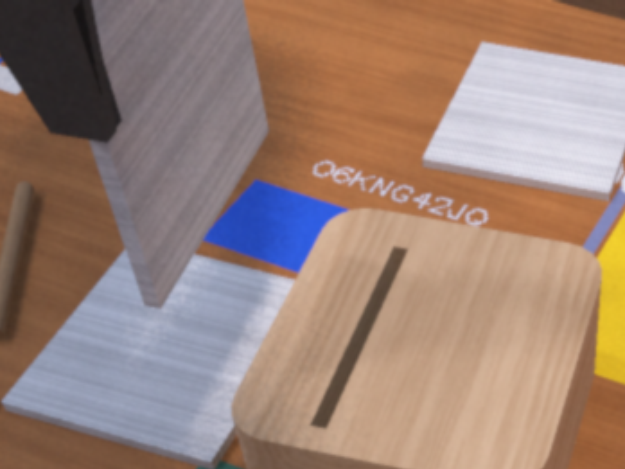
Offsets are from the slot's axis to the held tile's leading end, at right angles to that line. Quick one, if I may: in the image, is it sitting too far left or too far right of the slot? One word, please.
left

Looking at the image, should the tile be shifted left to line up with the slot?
No

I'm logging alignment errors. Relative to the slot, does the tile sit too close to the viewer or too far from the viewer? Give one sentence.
It sits too far from the viewer.
